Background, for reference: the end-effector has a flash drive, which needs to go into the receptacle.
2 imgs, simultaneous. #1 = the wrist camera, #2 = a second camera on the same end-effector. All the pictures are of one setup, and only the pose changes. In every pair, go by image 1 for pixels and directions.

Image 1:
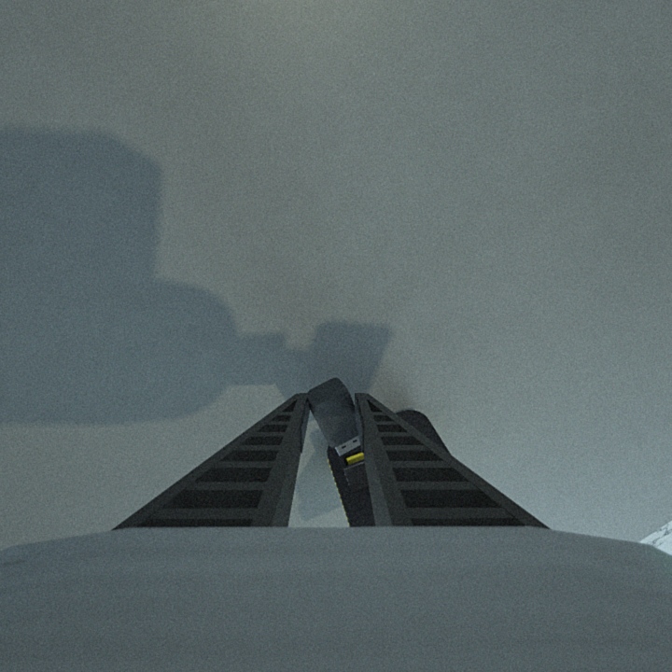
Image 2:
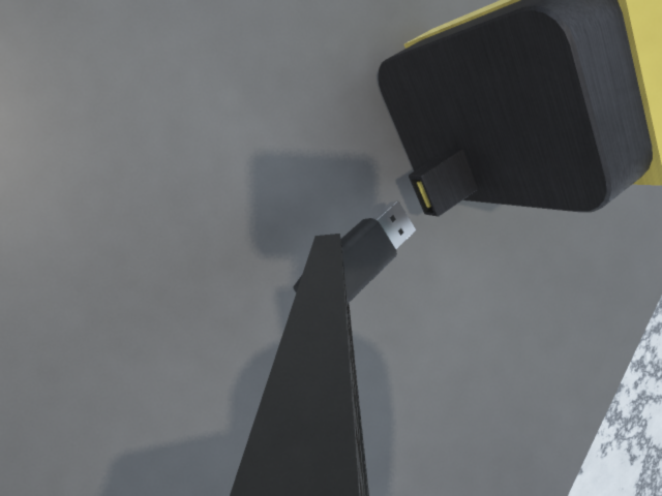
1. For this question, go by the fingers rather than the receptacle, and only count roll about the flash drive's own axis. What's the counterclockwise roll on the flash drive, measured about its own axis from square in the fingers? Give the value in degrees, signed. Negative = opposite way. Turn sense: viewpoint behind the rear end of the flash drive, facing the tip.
24
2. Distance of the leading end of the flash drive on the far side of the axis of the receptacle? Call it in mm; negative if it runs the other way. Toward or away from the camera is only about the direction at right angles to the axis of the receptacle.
-0.7
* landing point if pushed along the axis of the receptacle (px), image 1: (354, 458)

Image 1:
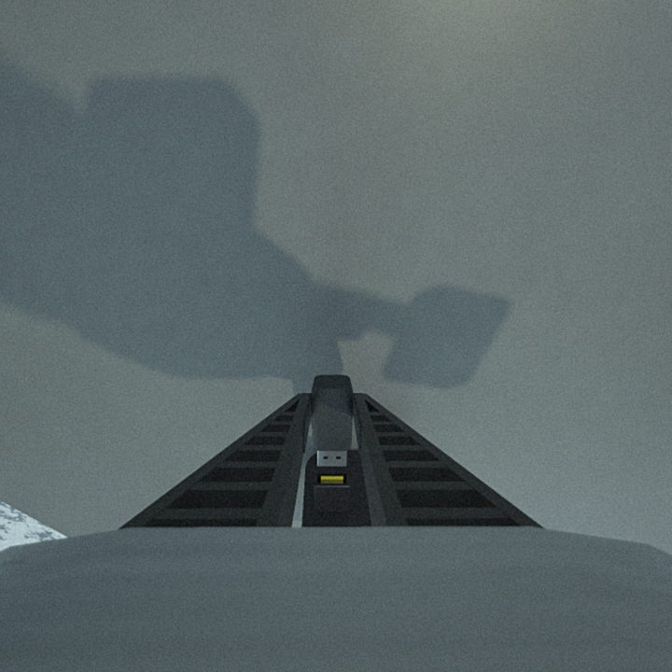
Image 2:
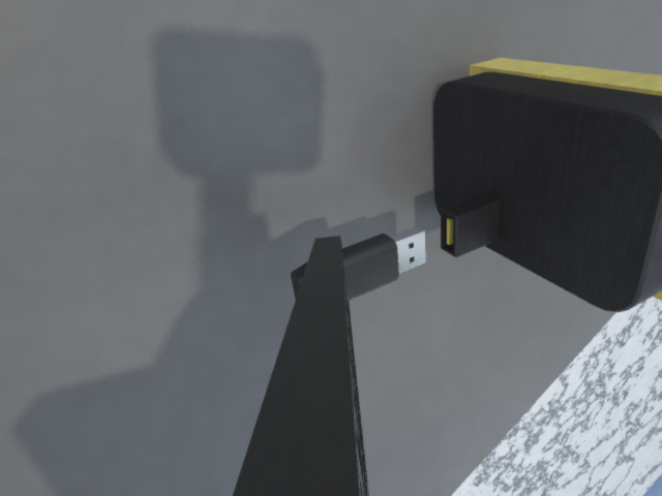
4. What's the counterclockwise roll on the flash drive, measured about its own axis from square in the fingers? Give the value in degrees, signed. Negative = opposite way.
0
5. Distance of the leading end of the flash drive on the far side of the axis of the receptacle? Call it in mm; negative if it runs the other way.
0.0
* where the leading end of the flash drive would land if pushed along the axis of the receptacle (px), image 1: (332, 478)

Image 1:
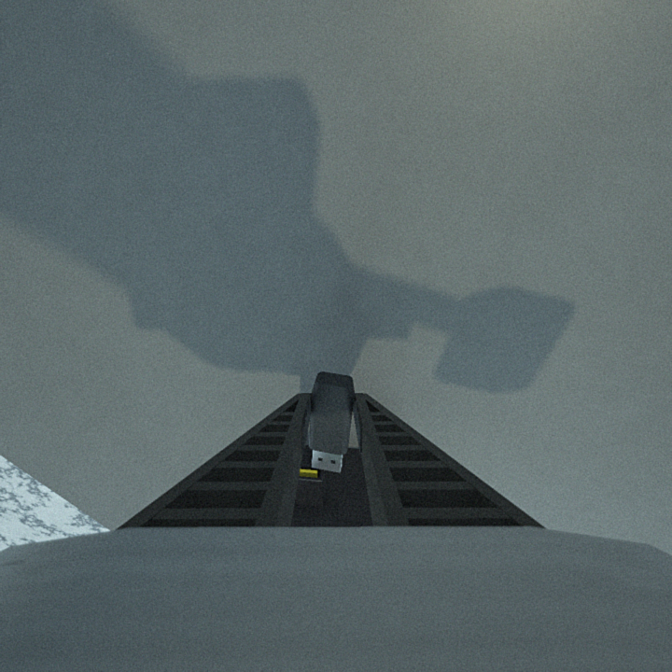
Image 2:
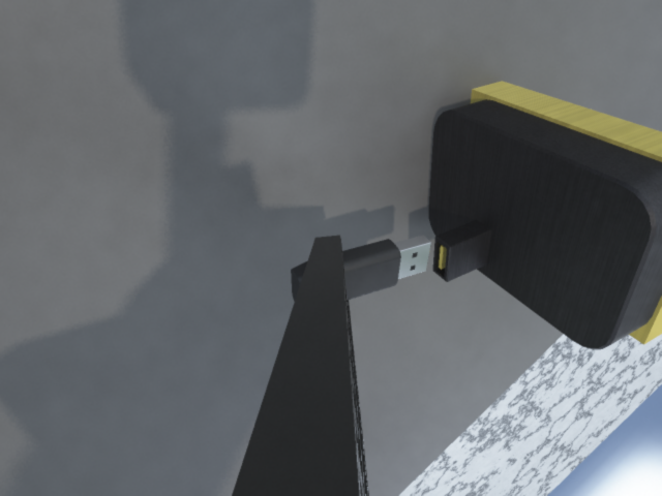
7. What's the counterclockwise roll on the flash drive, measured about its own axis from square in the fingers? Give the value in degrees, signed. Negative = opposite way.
-11
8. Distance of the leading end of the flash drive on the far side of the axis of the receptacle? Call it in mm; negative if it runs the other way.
-6.0
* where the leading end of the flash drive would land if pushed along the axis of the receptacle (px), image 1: (327, 482)
